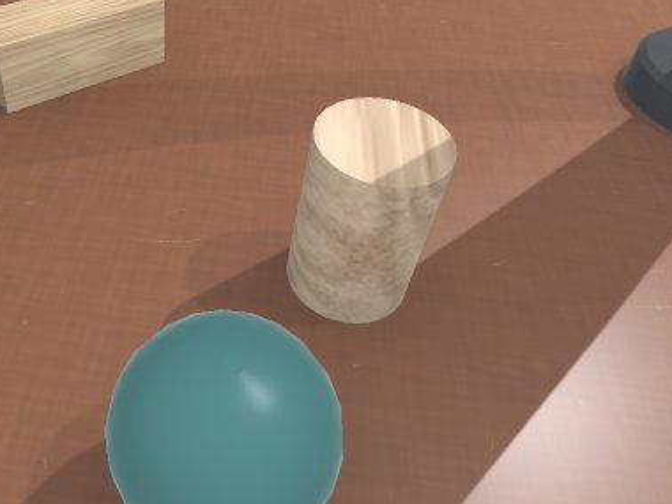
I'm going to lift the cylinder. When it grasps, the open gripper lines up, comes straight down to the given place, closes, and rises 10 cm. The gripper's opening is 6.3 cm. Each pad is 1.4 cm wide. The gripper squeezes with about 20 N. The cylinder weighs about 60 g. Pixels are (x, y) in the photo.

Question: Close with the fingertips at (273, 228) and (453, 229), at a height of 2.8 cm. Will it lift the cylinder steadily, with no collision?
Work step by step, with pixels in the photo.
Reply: Way in: clear.
The fingers overlap it by 3.7 cm from their tips.
Width at the pads: 4.3 cm
Once gripped, the pads press on it head-on.
Weight: about 60 g
Center of mass: (363, 213), 0.3 cm horizontally from the middle of where it's gripped
The pads can hold that.
Answer: Yes.
